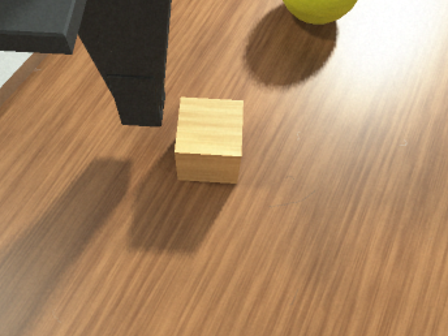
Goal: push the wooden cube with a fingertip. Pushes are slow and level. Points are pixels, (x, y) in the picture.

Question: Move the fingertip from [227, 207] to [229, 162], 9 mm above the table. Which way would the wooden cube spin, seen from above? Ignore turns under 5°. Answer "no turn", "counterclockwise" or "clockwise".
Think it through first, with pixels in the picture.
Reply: In the picture, it goes mostly up.
The center of mass is at [209, 141]. Projected to the push's height, it's at [209, 147].
The push's line passes right of the center of mass.
Pushing up, right of the center of mass, turns it counterclockwise.
Answer: counterclockwise
